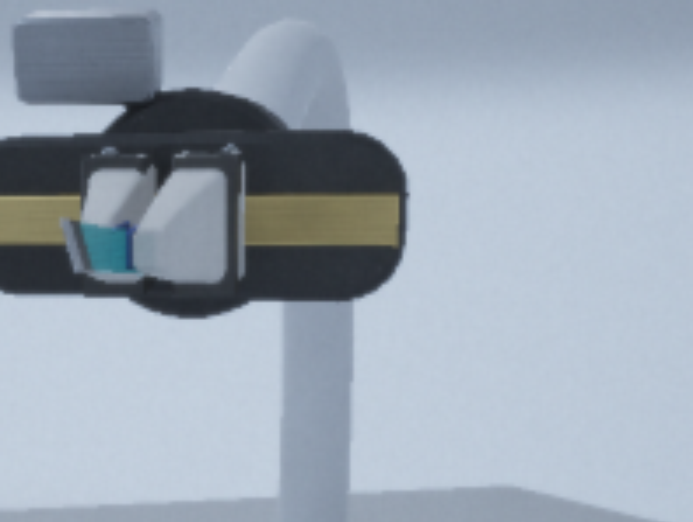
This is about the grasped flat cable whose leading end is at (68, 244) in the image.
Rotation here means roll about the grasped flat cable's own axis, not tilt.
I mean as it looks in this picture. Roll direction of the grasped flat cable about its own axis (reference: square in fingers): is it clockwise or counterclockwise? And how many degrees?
18° counterclockwise
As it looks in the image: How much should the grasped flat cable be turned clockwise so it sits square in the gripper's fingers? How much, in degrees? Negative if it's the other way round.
18
